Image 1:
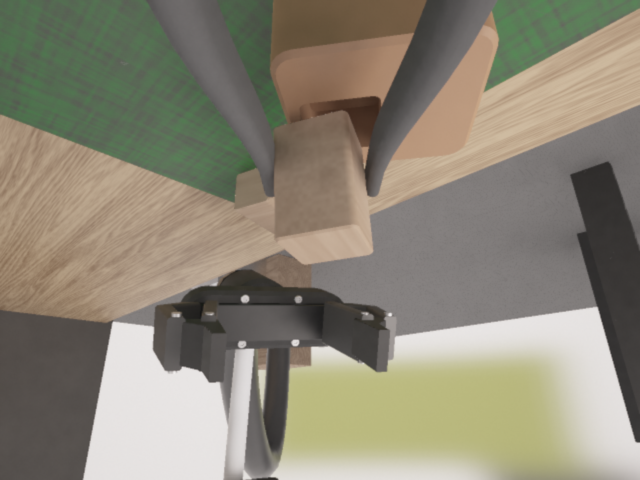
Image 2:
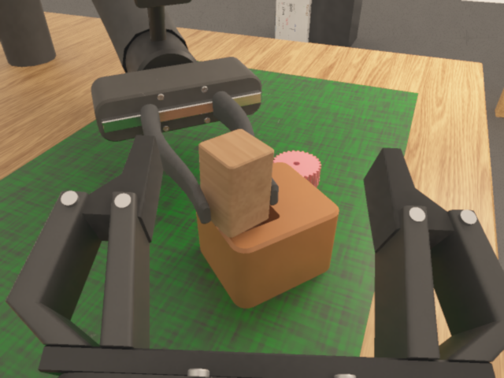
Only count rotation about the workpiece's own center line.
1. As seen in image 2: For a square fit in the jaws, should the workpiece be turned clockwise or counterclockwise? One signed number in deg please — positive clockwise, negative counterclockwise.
18

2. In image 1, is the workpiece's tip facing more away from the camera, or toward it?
Away

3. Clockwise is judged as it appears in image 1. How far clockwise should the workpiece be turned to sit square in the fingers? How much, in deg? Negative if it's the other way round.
18

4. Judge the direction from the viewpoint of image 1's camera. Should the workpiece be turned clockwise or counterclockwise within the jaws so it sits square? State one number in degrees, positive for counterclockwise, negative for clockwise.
-18

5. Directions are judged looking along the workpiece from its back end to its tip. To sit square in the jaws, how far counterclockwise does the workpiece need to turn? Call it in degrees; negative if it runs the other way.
-18
